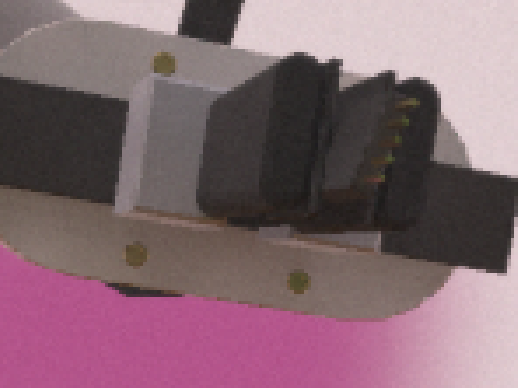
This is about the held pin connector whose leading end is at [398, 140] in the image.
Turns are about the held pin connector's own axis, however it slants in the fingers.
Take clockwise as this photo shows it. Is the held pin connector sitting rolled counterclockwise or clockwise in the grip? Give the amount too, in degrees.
15 degrees clockwise
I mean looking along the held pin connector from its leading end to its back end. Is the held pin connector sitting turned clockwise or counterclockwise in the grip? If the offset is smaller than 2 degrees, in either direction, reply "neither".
Clockwise
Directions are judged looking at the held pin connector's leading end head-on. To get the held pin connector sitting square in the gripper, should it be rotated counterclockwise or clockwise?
Counterclockwise
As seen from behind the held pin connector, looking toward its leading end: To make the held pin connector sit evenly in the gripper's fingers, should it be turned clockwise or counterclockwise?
Clockwise
